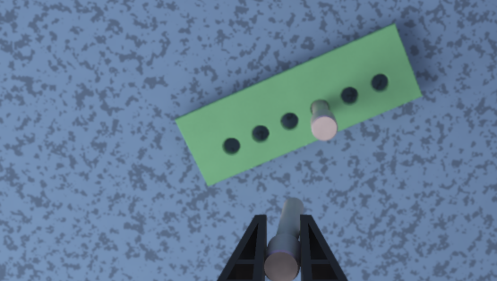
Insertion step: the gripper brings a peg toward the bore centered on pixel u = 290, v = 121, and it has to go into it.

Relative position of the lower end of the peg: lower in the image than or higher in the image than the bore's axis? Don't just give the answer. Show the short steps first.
Tip at (293, 206), bore at (290, 121)
Gap along the axis ≈ 69.7 mm
Pushed straight in, it lands at (291, 150)
Its miss has a component of 28.9 px down in the image
Scale that way ≈ 2.28 px/mm
Offset = 28.9 / 2.28 = 12.7 mm
So: lower

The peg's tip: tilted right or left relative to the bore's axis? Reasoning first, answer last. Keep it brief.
Tip at (293, 206)
30 mm back along its center line: (286, 243)
If it were straight, that would be at (294, 243)
The difference has a component of 8.7 px left
At about 3.55 px/mm, that's 8.7 / 3.55 = 2.5 mm
Its tail end leans asin(2.5 / 30) = 5° that way, so its tip points right
So: right

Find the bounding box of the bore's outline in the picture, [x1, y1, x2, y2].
[281, 112, 298, 129]

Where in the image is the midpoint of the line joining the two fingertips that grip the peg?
(283, 228)

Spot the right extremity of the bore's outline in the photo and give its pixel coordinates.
(298, 121)

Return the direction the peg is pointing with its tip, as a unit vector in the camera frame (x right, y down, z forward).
[0.08, -0.29, 0.95]

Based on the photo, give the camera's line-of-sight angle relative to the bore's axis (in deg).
13

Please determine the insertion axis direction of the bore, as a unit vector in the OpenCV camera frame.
[0.00, -0.29, 0.96]

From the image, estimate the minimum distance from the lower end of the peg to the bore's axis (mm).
12.7
